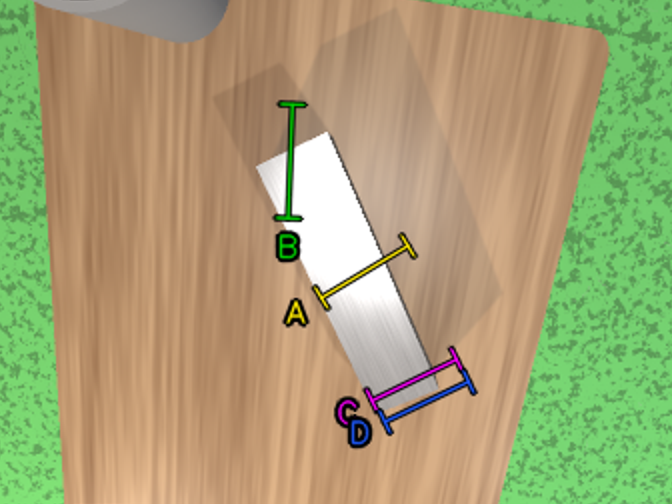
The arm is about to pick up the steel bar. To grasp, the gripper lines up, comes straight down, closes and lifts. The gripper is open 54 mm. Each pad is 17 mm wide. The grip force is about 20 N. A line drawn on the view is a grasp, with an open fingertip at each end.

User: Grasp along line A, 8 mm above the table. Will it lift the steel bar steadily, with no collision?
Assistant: Yes
